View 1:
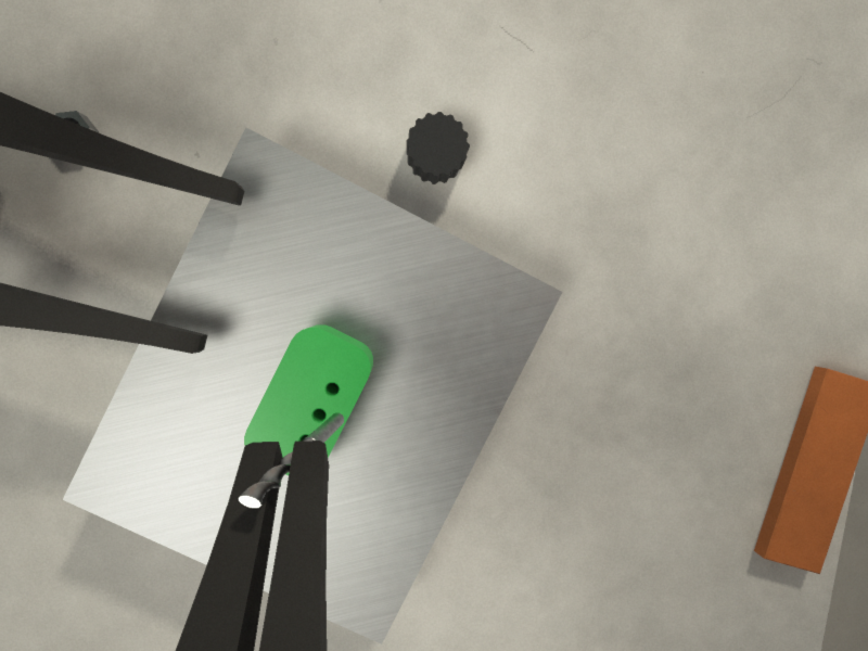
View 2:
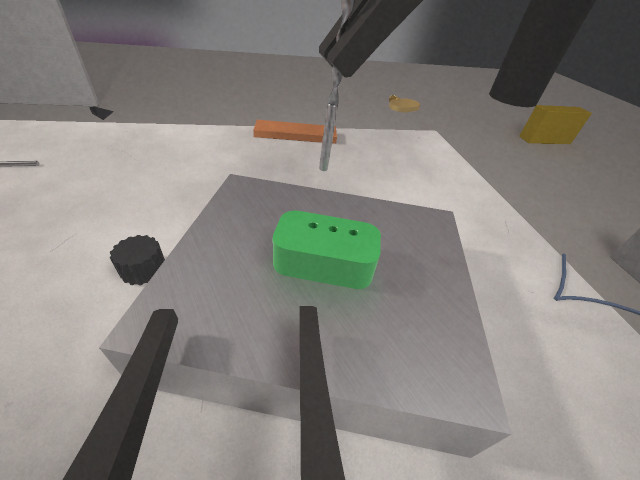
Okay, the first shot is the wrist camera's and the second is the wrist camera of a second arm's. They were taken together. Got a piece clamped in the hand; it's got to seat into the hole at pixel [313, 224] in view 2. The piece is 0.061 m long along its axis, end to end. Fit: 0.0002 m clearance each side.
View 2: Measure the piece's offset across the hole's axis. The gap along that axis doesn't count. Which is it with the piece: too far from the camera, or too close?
Too far from the camera, 5.7 mm.
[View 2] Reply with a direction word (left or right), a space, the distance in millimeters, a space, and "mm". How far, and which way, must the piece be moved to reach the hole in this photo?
left 1.8 mm
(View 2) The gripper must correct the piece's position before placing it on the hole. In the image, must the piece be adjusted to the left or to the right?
To the left
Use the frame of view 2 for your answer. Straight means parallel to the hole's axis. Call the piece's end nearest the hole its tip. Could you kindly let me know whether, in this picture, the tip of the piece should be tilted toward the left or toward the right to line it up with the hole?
The tip should be tilted toward the right.
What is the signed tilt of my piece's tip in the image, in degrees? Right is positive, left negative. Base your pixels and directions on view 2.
-2°
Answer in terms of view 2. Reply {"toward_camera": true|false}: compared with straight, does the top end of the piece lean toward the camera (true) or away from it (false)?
{"toward_camera": true}
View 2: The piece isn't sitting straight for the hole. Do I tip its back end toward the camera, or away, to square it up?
Away
